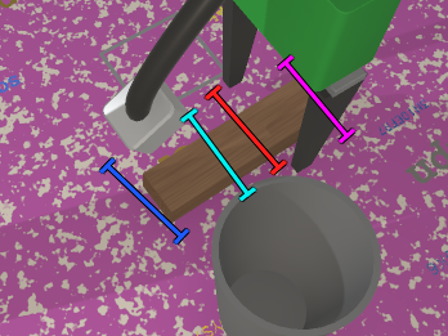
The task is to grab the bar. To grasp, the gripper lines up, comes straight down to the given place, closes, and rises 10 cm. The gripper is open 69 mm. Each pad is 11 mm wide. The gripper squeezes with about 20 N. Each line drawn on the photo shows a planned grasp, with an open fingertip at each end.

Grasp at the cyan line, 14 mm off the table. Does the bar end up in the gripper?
Yes
